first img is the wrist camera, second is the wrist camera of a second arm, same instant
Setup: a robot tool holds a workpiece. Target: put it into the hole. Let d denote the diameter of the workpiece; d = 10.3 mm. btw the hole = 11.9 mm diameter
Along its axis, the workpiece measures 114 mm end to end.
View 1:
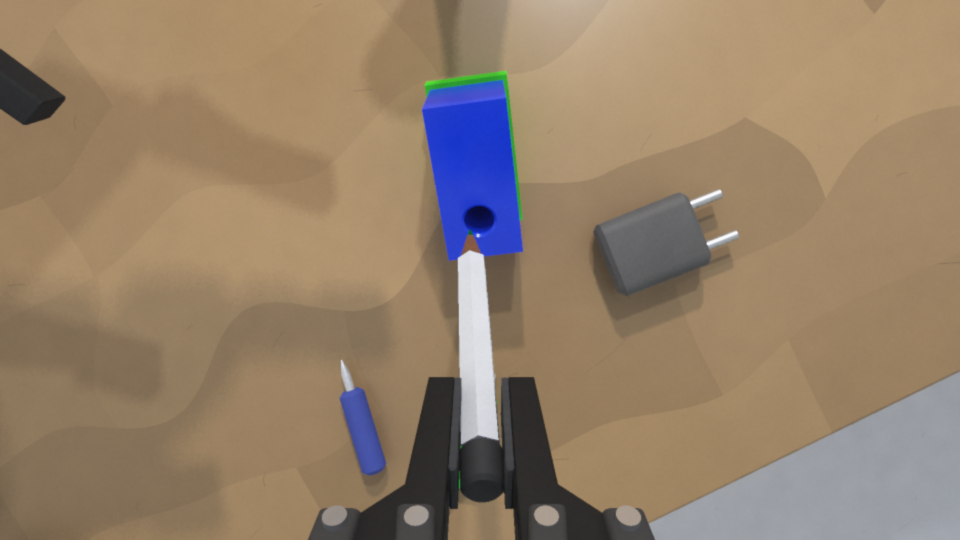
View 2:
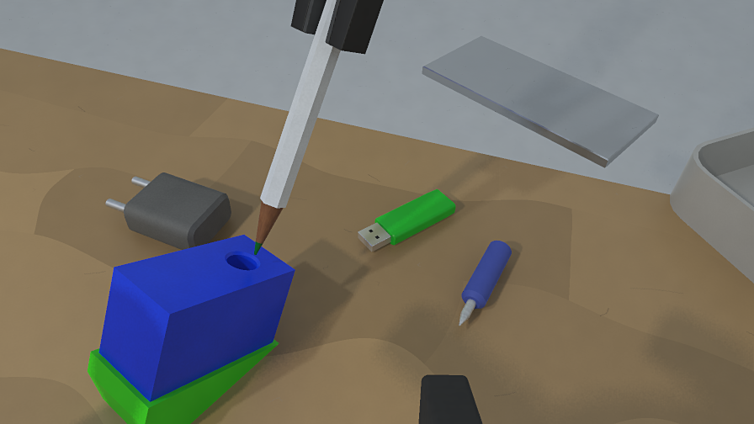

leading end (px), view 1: (470,230)
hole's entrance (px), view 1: (479,220)
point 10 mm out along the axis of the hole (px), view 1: (479,231)
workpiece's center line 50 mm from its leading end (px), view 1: (474,312)
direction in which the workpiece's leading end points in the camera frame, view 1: [-0.04, -0.56, 0.82]
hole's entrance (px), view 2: (242,260)
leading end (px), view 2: (255,254)
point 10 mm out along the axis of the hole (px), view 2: (248,238)
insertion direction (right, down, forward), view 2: [-0.31, 0.88, 0.36]
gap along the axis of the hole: 4.6 mm
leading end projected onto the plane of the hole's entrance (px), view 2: (252,264)
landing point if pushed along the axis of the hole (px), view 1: (470,226)

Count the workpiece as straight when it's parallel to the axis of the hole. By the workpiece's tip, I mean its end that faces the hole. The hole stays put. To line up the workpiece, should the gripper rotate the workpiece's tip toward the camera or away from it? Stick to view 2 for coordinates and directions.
Rotate the tip 6° away from the camera.

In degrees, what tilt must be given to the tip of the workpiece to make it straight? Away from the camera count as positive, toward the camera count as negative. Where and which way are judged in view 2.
+6°

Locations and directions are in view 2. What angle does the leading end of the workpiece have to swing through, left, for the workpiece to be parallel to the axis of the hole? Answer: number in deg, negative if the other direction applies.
-3

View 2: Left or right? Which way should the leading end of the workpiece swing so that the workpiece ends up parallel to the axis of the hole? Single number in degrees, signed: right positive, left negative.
+3

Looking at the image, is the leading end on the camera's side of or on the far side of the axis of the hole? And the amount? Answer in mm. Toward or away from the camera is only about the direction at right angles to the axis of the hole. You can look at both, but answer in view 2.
camera's side, 1.1 mm

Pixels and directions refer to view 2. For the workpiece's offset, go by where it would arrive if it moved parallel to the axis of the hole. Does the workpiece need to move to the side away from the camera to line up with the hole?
Yes

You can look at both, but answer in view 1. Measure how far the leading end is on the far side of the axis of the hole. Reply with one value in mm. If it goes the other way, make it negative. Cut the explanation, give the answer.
+2.3

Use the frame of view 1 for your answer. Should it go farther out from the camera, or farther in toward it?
Farther in toward the camera, 2.3 mm.

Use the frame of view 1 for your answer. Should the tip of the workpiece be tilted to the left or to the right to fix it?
The tip should be tilted to the right.

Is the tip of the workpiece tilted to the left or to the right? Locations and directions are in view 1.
The tip is tilted to the left.
